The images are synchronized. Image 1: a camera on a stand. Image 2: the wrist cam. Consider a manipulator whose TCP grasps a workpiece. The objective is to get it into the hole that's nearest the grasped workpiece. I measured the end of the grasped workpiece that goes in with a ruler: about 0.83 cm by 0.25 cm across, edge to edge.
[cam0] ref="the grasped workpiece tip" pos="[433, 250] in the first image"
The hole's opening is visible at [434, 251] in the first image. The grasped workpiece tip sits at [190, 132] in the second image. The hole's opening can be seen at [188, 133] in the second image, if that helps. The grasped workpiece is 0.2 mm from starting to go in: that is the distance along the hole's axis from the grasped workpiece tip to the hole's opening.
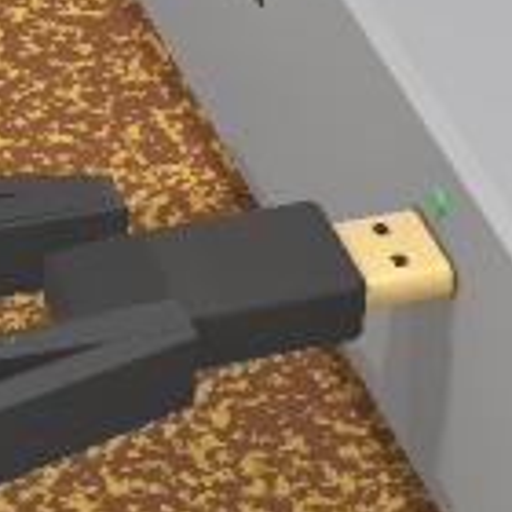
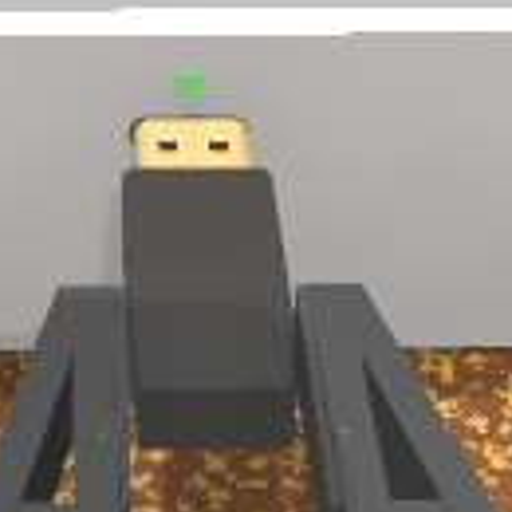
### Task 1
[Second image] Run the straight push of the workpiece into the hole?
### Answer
Yes. It's lined up and straight, so guide it straight in.
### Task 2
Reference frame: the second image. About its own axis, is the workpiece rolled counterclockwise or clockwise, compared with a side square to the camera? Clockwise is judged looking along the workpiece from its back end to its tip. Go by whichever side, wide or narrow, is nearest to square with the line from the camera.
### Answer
clockwise
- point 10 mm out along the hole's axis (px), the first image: [300, 276]
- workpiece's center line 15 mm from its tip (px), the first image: [231, 288]
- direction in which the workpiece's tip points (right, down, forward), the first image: [0.93, -0.18, 0.32]
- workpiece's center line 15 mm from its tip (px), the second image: [203, 275]
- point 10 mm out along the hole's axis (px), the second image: [196, 225]
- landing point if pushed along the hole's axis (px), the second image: [190, 130]
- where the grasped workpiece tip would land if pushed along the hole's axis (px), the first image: [435, 250]
